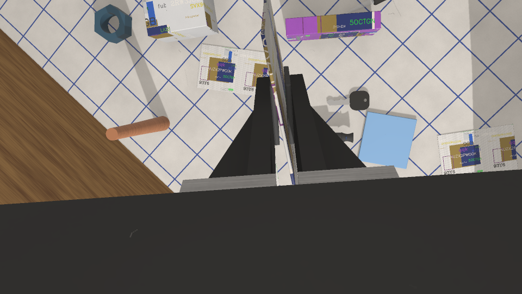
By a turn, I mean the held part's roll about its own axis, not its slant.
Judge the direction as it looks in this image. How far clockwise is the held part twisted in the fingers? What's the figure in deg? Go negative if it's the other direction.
-7
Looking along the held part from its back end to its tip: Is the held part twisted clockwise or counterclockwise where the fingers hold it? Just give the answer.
Counterclockwise
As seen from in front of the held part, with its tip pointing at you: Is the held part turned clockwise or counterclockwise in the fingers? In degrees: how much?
7 deg clockwise
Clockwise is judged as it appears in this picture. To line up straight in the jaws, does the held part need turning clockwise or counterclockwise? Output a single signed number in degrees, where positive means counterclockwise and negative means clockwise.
-7
